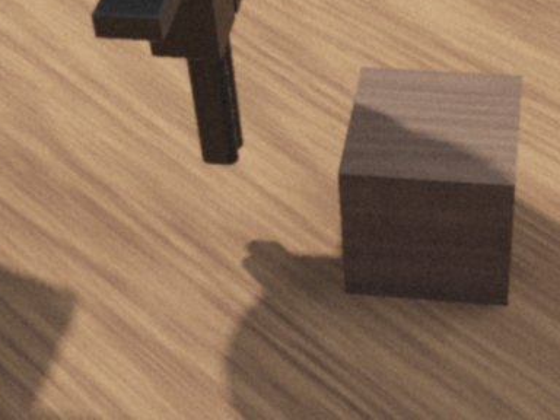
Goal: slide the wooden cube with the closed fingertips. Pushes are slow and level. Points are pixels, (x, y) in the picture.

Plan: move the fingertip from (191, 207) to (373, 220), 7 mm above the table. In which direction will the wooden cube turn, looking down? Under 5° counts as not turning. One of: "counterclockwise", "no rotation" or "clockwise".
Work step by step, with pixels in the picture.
In the picture, it goes mostly right.
The center of mass is at (433, 184). Projected to the push's height, it's at (433, 223).
The push's line passes through the center of mass.
Pushing right, through the center of mass, slides it with almost no turn.
Answer: no rotation
